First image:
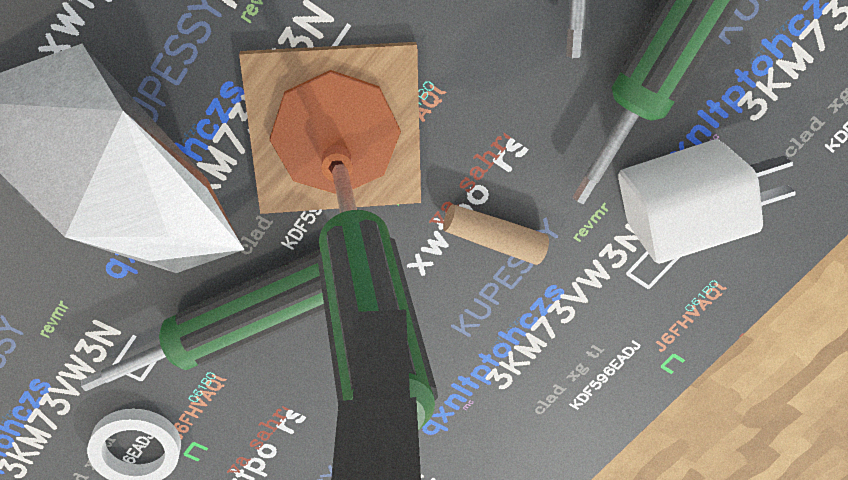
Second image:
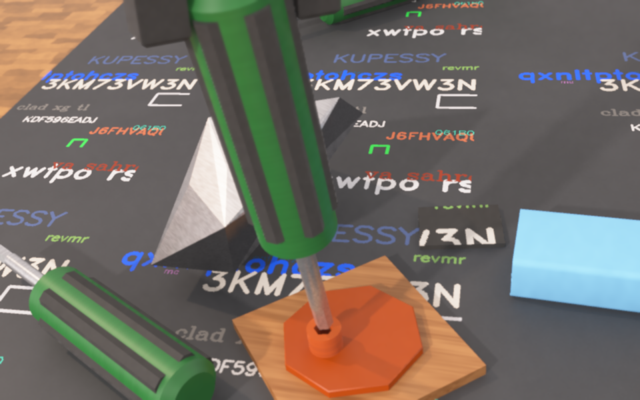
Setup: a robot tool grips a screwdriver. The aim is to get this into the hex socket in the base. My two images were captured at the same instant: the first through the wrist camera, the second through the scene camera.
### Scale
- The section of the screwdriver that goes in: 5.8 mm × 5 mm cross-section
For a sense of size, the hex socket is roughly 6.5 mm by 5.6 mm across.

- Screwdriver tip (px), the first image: [339, 170]
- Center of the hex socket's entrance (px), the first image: [337, 167]
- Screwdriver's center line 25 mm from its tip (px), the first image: [347, 208]
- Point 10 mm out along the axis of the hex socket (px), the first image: [337, 179]
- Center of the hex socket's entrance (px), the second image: [323, 327]
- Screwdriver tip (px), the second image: [324, 323]
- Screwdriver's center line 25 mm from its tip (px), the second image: [309, 271]
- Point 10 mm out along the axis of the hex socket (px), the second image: [320, 305]
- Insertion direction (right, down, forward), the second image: [0.11, 0.80, 0.59]
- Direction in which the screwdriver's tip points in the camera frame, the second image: [0.17, 0.71, 0.68]
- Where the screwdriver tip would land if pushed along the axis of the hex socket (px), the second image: [325, 329]
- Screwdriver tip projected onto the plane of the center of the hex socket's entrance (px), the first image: [339, 167]

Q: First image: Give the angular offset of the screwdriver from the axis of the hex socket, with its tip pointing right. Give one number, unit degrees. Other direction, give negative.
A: -4

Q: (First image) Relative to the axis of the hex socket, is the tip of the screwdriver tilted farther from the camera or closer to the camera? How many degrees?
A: 7° closer

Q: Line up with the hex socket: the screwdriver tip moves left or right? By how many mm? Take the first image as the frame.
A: 0.9 mm left

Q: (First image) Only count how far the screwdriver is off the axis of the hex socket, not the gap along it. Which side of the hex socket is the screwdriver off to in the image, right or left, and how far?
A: Right, 0.9 mm

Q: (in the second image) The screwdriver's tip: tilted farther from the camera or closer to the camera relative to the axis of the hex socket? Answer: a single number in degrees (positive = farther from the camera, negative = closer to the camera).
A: +6

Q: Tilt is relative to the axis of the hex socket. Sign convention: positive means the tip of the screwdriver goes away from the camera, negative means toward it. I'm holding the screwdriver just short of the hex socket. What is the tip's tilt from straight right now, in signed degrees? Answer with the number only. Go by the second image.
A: 6
